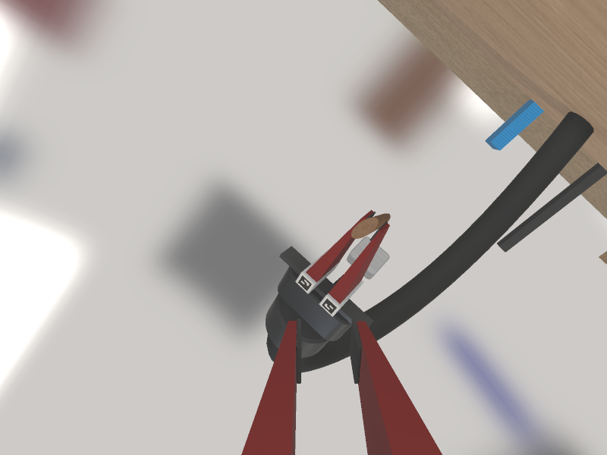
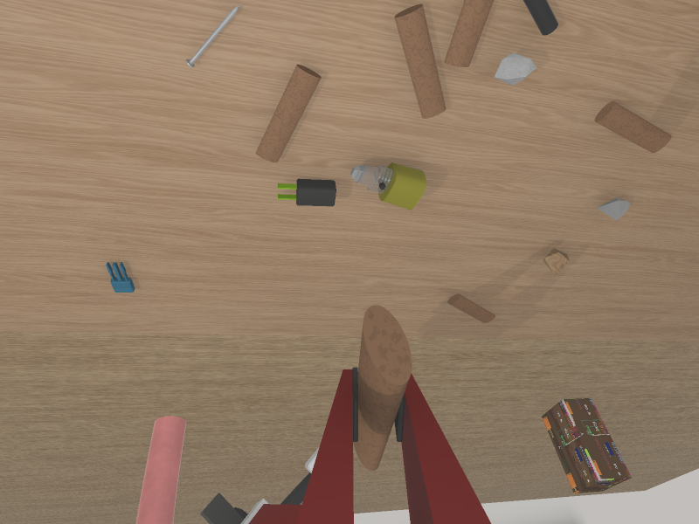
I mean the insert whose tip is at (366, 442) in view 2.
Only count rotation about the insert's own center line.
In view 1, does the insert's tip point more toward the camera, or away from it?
Toward

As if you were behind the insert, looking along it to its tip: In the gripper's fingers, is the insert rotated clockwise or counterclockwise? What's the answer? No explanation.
Counterclockwise

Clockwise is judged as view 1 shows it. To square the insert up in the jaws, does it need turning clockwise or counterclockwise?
Counterclockwise

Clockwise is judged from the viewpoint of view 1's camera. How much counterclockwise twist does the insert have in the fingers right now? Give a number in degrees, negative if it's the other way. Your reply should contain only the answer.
-15

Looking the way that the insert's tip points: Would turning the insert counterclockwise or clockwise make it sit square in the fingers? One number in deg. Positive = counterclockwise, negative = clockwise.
-15
